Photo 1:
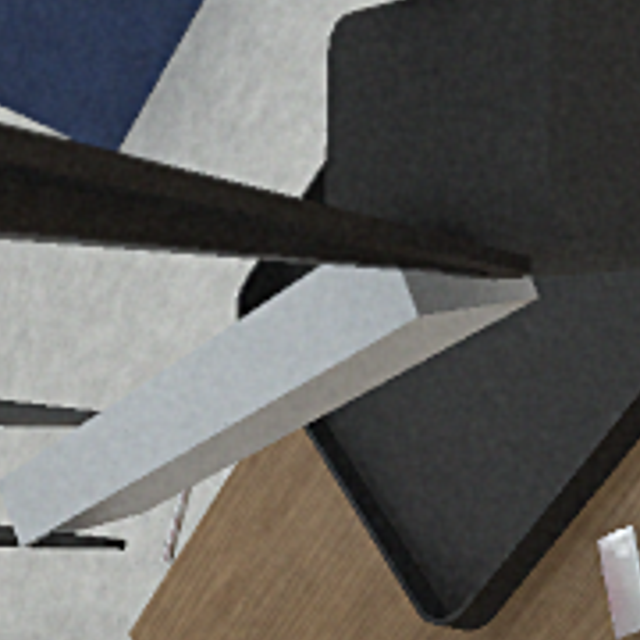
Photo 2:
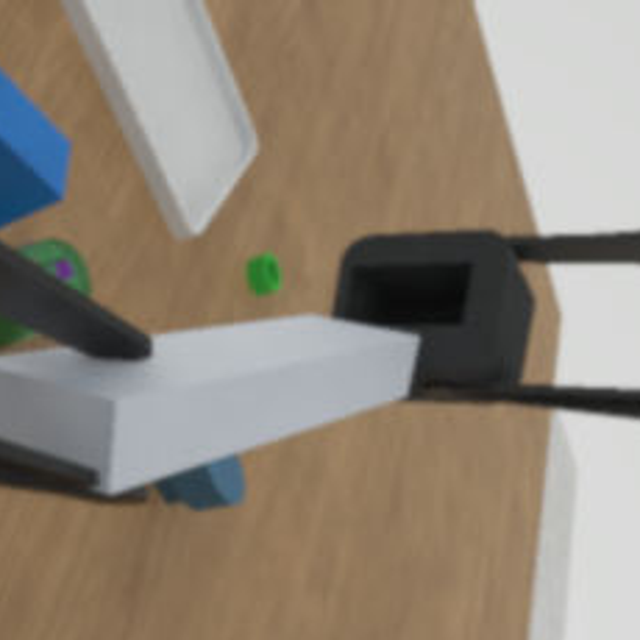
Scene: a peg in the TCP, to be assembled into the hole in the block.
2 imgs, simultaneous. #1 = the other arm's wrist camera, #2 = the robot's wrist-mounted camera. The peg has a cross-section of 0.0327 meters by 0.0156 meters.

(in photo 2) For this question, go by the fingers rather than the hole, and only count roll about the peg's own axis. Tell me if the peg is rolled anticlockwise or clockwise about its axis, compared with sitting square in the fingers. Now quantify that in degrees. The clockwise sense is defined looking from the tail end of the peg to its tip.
19 degrees clockwise
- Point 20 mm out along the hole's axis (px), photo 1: (352, 162)
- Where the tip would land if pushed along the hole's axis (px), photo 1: (479, 262)
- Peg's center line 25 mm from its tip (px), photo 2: (316, 364)
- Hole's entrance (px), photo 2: (405, 294)
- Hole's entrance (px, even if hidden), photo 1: (442, 148)
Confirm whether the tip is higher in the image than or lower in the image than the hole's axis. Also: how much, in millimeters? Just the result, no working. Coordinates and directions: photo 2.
15.1 mm lower
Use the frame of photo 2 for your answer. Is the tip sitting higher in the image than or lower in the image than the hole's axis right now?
Lower
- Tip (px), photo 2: (357, 354)
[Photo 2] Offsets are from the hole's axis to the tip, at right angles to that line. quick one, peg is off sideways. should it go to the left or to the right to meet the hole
to the right
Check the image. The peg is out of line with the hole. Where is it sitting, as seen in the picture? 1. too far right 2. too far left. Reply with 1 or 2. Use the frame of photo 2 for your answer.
2
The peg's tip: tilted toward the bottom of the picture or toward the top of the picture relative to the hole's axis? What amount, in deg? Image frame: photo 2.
19 degrees up
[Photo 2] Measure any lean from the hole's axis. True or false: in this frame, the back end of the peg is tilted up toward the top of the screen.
False
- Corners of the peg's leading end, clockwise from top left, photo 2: (309, 314), (419, 336), (406, 396), (299, 371)
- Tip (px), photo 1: (465, 263)
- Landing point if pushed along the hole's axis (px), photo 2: (360, 357)
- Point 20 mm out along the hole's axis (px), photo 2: (383, 268)
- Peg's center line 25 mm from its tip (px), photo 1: (369, 320)
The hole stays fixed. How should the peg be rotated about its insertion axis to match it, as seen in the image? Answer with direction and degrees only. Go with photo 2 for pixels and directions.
counterclockwise 10 degrees
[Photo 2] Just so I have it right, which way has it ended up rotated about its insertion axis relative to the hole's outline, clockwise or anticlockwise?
Clockwise
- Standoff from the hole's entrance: 3.0 mm
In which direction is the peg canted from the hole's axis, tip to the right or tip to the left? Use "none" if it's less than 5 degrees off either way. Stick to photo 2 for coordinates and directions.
Right
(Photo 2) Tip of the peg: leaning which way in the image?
Right
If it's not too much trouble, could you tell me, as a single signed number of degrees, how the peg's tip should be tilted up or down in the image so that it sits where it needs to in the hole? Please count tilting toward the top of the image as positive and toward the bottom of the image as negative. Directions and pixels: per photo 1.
-21°
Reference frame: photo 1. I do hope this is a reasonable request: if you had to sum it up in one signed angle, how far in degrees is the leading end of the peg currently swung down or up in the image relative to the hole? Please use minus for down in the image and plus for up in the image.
+21°
